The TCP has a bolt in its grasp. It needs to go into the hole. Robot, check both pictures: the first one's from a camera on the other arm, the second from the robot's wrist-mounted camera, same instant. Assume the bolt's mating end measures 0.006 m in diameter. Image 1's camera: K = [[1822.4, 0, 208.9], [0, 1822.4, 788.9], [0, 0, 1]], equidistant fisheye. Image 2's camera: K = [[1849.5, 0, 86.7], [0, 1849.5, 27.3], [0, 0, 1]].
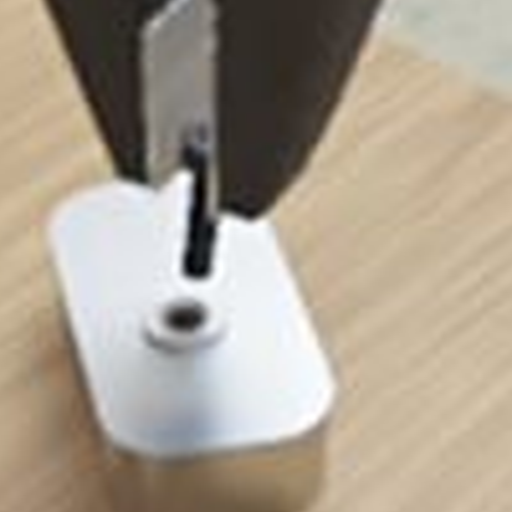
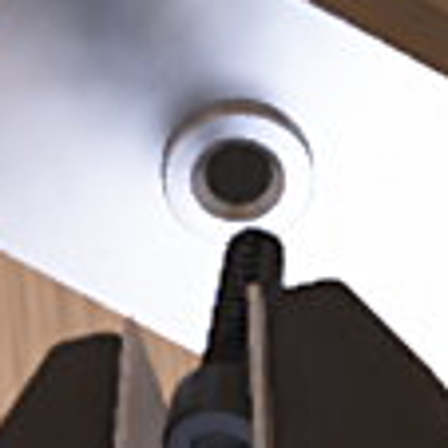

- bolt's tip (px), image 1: [196, 272]
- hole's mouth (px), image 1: [184, 313]
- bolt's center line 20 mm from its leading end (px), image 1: [208, 179]
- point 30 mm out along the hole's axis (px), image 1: [178, 167]
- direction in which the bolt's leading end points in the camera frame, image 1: [-0.09, 0.49, 0.87]
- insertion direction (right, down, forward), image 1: [0.02, 0.53, 0.84]
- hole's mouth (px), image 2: [238, 181]
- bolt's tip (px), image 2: [256, 252]
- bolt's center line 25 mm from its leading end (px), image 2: [226, 423]
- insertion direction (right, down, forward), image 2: [0.06, -0.39, 0.92]
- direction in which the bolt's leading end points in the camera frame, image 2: [0.17, -0.42, 0.89]
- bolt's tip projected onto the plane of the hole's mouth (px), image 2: [254, 223]
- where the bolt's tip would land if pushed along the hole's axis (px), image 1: [197, 296]

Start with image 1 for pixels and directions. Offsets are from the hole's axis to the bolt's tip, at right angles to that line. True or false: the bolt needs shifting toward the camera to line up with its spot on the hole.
True

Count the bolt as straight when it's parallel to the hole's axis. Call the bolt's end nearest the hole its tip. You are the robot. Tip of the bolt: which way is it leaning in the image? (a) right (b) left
b

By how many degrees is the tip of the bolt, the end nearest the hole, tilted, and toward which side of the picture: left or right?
6° to the left

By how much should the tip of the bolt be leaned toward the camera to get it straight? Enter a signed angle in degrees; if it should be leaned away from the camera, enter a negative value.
3°

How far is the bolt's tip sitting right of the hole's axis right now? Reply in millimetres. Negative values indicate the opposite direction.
2

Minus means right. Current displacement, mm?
-2 mm

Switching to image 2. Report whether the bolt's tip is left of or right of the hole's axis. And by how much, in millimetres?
right, 1 mm
